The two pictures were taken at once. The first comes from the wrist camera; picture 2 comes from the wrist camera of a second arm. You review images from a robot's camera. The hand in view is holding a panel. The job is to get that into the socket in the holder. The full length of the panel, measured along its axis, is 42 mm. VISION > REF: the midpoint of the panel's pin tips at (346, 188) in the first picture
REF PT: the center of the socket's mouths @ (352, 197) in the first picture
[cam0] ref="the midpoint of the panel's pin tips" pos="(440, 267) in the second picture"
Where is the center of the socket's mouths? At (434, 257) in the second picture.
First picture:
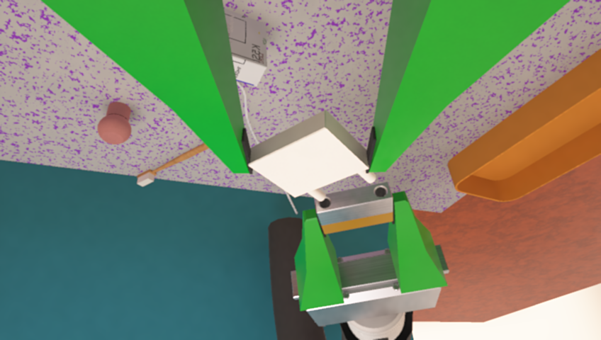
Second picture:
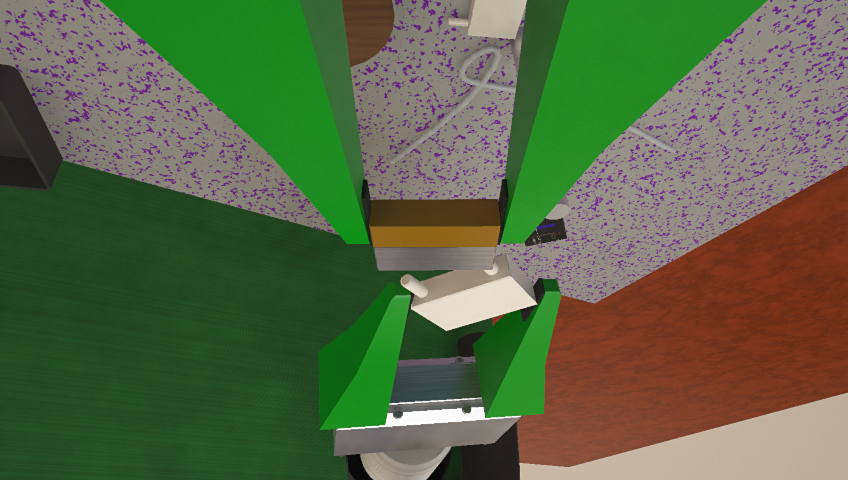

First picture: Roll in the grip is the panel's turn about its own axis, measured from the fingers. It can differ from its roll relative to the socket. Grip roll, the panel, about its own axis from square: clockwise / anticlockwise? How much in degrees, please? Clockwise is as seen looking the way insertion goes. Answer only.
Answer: Clockwise, 1.4°

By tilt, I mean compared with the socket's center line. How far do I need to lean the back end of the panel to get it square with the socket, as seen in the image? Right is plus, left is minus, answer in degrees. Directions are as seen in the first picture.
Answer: 25.8°

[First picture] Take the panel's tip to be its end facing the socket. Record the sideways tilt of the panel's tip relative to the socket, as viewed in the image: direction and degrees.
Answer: Right, 25.8°

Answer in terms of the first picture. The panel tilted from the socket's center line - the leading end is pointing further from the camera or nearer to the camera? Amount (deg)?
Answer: Nearer, 5.9°

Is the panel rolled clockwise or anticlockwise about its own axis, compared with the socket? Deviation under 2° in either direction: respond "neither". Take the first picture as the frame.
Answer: Clockwise
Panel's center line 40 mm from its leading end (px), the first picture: (288, 141)
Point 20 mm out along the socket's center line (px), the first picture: (347, 173)
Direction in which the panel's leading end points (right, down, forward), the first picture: [0.61, 0.47, 0.64]
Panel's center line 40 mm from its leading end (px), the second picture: (486, 305)
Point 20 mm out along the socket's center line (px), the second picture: (435, 287)
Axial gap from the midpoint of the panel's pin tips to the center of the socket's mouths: 7.4 mm
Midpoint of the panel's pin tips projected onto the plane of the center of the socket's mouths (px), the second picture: (441, 256)
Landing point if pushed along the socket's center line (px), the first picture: (348, 196)

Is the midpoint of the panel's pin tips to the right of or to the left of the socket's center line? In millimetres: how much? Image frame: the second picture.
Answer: Right, 1.9 mm
